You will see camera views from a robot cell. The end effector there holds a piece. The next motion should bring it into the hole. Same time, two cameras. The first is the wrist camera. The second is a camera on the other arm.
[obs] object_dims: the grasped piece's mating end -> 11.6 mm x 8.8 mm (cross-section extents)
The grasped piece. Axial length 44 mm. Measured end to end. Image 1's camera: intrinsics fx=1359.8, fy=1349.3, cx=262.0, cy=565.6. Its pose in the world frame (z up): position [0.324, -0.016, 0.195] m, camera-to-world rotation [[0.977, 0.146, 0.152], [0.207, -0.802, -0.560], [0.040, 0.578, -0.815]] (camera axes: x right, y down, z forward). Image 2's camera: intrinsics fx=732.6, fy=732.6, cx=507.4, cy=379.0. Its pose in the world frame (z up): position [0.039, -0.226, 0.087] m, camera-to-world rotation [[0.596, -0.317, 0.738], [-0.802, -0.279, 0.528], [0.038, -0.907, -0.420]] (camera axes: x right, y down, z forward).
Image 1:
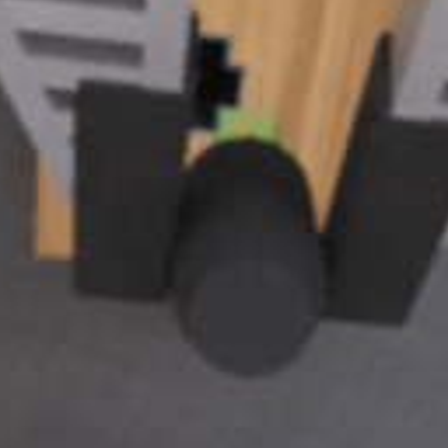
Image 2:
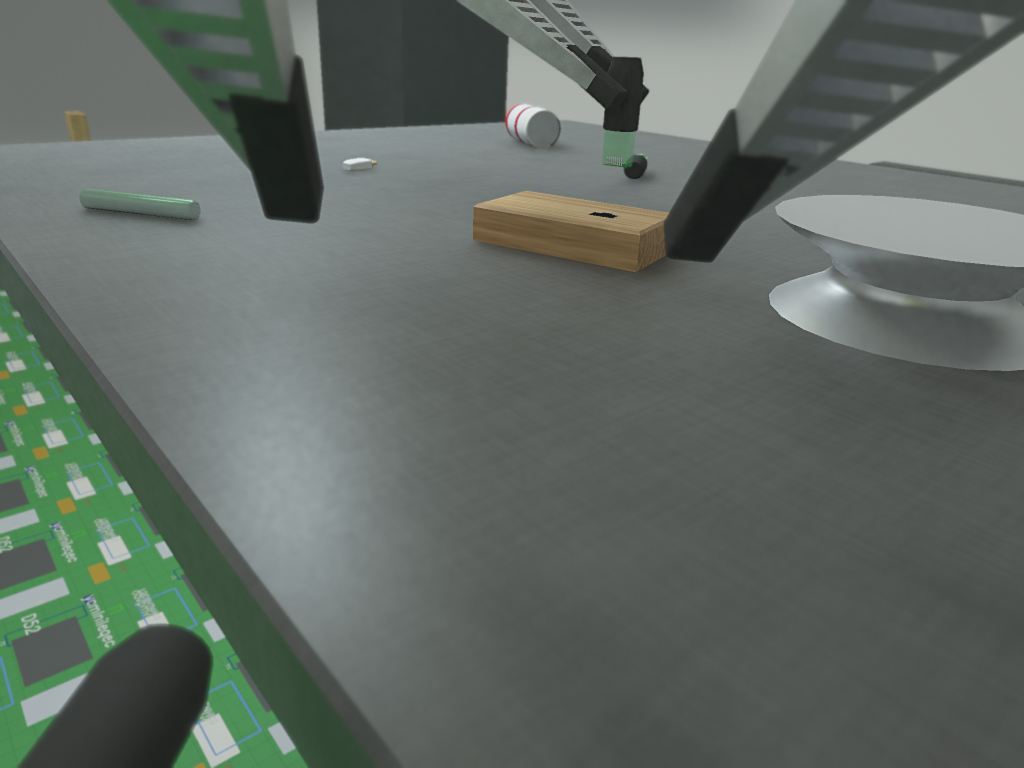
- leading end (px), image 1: (241, 158)
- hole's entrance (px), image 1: (197, 84)
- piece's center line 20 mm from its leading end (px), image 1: (245, 222)
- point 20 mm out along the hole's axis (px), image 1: (197, 133)
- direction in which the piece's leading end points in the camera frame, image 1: [-0.03, -0.58, 0.82]
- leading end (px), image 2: (616, 165)
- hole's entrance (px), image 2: (603, 215)
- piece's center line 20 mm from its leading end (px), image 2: (621, 117)
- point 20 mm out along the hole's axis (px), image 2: (607, 169)
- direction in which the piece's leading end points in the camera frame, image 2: [-0.03, 0.90, 0.43]
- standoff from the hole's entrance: 21.6 mm
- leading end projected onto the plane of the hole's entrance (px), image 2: (612, 213)
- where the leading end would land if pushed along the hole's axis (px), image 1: (237, 103)

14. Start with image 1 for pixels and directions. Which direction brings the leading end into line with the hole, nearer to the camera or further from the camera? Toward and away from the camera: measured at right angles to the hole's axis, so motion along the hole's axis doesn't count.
nearer

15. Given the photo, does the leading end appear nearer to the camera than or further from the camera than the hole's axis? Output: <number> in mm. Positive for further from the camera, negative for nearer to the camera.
2.7

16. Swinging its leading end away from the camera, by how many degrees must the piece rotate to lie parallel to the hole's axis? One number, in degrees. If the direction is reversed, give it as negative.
-0.1

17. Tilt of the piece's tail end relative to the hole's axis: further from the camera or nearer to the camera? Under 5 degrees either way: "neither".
neither

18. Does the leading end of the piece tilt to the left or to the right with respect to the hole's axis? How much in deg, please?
0.6 degrees right
